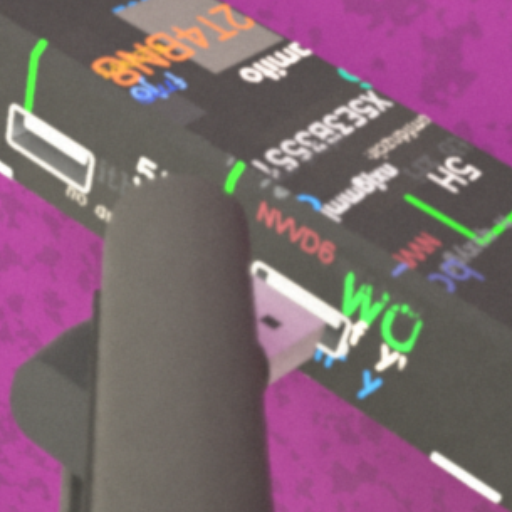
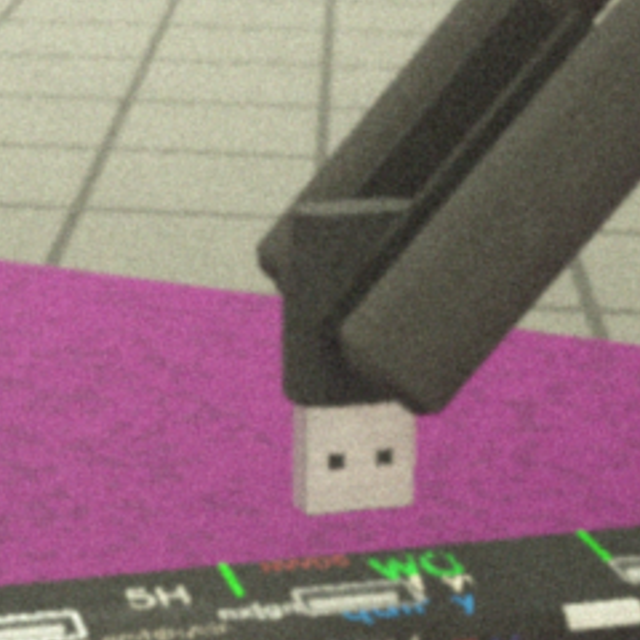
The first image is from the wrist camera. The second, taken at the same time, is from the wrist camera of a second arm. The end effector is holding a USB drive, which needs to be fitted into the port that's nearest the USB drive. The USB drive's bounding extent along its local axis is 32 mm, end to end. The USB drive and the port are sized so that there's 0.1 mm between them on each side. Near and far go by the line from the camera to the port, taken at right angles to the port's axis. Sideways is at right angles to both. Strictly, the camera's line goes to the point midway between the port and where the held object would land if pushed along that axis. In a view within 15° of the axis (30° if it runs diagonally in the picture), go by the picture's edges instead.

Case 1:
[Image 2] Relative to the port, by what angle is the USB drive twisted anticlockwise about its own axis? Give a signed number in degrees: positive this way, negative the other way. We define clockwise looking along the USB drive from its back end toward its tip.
0
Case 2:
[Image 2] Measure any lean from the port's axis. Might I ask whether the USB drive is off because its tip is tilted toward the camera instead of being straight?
Yes
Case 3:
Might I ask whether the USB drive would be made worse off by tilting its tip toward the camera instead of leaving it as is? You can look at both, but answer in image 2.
Yes
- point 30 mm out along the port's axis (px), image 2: (377, 328)
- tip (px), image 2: (353, 505)
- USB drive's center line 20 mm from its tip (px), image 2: (354, 320)
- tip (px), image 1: (273, 308)
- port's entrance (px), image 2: (357, 597)
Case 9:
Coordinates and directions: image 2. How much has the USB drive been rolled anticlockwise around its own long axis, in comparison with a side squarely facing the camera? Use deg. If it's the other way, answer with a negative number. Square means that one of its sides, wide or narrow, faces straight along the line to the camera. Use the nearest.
20
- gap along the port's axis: 8.2 mm
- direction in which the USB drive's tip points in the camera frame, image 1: [0.56, -0.37, 0.74]
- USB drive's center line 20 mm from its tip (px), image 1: (154, 376)
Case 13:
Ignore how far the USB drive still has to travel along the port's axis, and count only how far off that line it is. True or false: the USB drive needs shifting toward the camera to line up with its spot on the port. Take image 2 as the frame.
True
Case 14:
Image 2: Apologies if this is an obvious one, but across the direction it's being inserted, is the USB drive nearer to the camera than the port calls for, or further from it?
further
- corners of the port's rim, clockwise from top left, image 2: (294, 592), (403, 581), (420, 602), (308, 613)
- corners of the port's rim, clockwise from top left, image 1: (257, 263), (348, 322), (336, 355), (247, 296)
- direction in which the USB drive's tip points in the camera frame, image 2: [0.03, 0.95, 0.30]
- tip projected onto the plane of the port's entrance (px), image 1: (316, 275)
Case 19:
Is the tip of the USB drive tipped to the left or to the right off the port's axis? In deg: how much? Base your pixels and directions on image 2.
4° right
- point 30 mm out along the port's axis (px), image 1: (120, 445)
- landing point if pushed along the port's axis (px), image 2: (347, 573)
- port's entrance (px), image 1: (296, 309)
